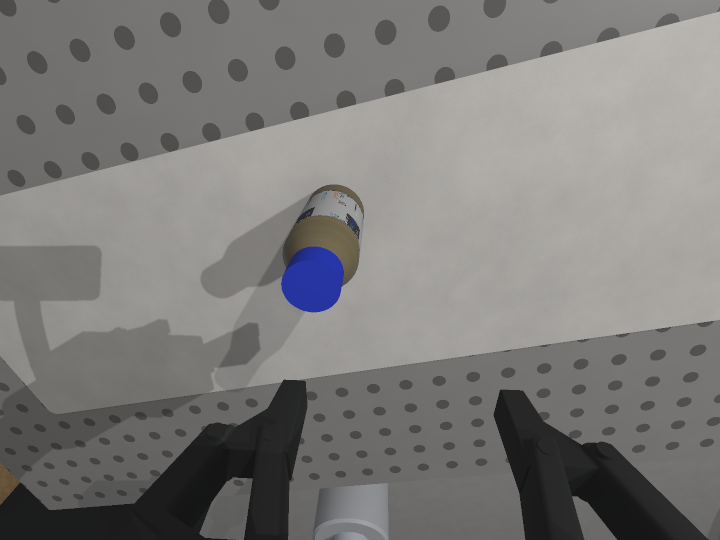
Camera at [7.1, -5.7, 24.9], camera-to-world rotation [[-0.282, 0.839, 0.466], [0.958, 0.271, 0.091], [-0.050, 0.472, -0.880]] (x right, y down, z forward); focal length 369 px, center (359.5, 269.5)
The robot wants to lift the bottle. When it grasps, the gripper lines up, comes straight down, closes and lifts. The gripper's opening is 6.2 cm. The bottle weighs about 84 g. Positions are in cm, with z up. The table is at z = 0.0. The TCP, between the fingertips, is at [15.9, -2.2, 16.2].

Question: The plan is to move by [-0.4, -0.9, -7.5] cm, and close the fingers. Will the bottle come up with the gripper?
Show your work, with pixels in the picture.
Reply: Open fingertips: [318, 269] and [442, 273]
Their height above the table: 8.6 cm
Way in: a finger hits the bottle at [312, 275].
Answer: No.

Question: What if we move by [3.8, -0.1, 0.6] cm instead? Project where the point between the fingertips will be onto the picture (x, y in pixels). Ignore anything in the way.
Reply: [363, 482]

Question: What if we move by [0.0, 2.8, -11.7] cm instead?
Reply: [435, 261]

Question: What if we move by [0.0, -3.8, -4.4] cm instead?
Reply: [309, 295]
